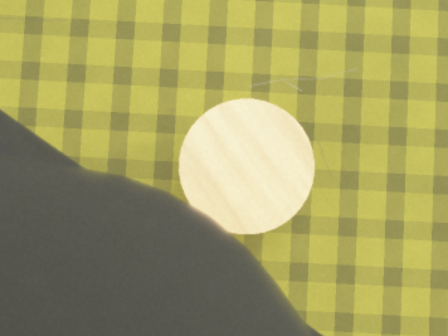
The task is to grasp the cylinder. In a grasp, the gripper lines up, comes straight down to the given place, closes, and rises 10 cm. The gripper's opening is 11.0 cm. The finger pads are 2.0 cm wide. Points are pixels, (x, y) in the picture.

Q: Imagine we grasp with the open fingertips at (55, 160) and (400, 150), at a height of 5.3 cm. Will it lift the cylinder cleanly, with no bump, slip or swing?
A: Yes.
